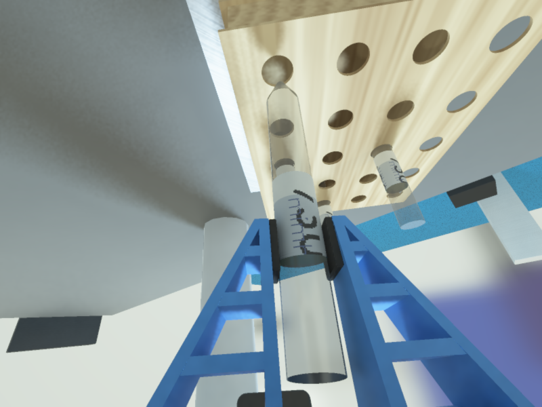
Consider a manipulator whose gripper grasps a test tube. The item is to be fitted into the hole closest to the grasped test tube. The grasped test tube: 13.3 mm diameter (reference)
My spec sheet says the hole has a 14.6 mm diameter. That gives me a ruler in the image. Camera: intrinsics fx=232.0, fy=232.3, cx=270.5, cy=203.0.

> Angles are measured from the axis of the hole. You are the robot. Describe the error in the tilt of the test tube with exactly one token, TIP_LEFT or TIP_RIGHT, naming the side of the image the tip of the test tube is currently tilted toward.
TIP_RIGHT
